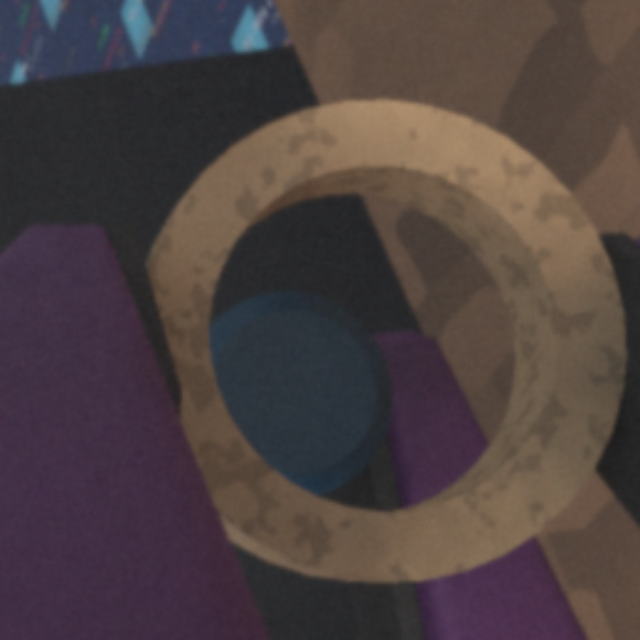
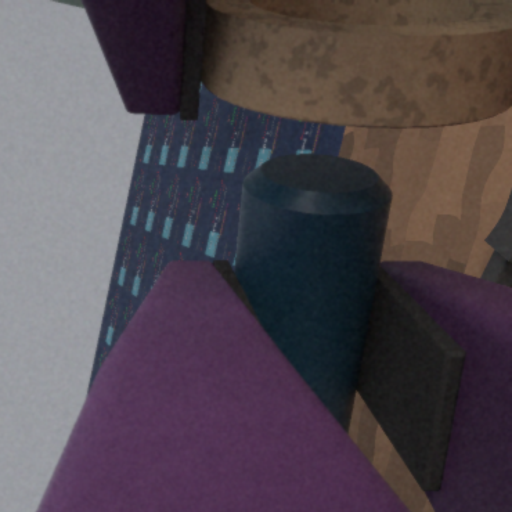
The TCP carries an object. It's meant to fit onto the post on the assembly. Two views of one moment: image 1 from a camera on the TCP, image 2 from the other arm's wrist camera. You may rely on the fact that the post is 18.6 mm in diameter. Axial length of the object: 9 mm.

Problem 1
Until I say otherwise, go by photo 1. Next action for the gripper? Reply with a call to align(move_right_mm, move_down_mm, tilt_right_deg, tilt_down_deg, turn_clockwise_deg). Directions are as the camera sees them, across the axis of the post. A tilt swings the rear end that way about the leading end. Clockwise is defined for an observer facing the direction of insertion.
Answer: align(-2.8, 2.1, 0, 0, 0)
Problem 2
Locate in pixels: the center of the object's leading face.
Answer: (353, 352)
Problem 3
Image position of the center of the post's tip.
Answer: (293, 391)
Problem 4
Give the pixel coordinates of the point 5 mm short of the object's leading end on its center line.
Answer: (368, 344)
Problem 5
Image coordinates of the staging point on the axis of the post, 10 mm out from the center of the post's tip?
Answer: (318, 379)
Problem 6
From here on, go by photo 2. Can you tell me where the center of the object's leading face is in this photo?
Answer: (351, 84)
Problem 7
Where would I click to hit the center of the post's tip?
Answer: (318, 172)
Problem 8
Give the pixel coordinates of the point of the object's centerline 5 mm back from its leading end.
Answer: (358, 42)
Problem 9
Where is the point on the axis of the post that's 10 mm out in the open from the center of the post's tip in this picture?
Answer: (329, 93)
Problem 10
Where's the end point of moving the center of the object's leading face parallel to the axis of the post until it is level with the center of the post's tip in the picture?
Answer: (338, 167)
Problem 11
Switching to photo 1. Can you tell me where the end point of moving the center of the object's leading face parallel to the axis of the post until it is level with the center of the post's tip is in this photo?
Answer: (324, 367)
